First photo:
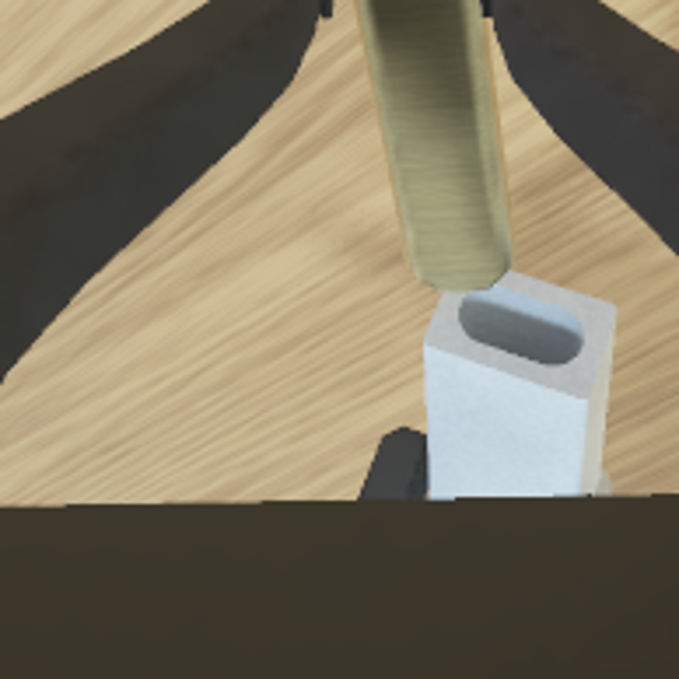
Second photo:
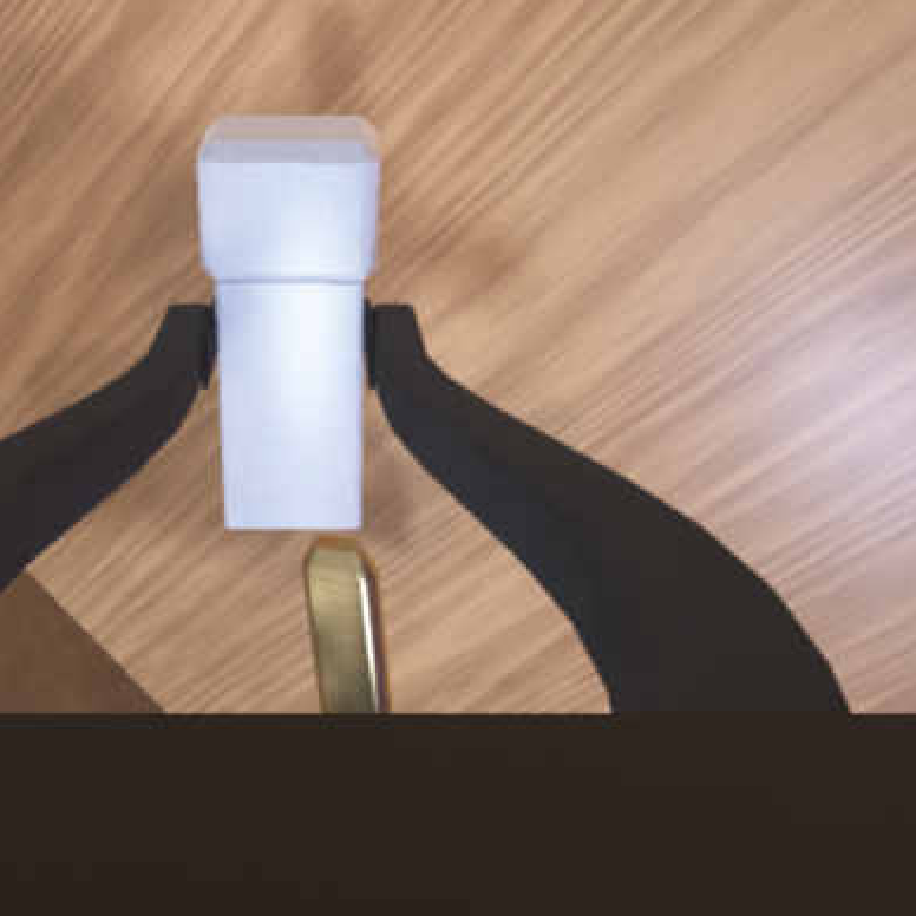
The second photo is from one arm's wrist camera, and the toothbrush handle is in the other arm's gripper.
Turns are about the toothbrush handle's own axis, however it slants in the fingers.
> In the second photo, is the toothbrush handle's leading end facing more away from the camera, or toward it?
toward
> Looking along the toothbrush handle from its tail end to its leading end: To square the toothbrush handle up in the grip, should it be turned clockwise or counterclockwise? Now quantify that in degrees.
0 deg
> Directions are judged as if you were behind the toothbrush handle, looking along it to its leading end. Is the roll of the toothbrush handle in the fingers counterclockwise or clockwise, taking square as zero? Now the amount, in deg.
0 deg
